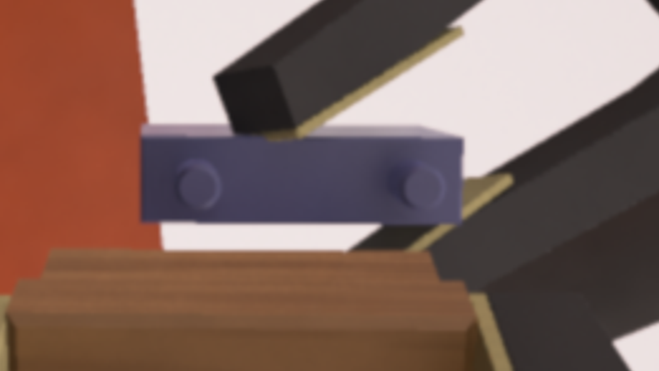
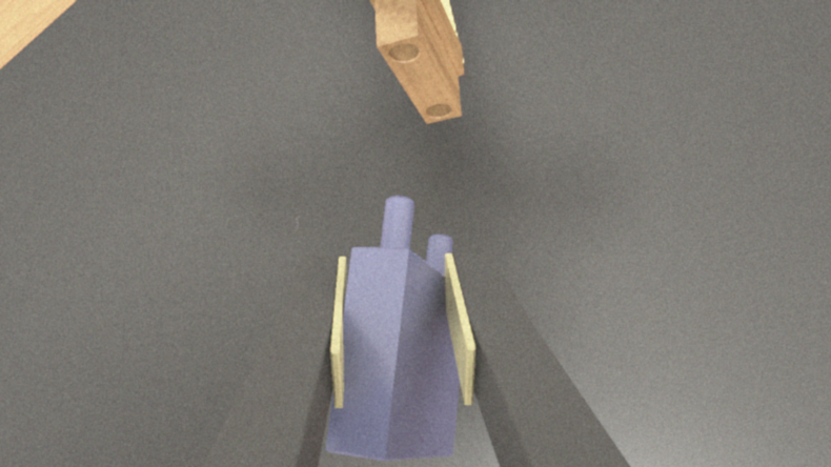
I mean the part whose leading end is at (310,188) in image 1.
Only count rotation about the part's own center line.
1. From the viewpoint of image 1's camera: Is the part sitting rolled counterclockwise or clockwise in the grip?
clockwise

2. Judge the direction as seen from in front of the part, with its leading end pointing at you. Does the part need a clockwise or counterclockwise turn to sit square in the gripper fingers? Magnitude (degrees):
counterclockwise, 21.8 degrees
